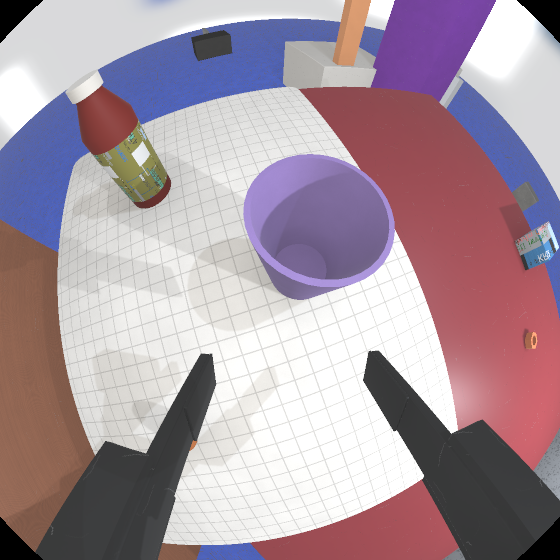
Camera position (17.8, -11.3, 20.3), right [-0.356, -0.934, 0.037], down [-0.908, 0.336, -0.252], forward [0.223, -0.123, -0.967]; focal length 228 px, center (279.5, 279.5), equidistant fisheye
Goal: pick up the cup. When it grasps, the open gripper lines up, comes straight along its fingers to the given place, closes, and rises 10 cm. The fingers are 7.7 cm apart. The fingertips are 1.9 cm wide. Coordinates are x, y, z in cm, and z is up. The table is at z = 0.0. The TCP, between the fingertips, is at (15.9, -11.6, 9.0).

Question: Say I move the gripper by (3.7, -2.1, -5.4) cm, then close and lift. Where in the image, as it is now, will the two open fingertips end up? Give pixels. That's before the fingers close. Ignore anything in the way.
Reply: (241, 303) and (343, 303)

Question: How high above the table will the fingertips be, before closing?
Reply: 3.6 cm

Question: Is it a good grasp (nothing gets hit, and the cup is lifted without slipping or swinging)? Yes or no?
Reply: No
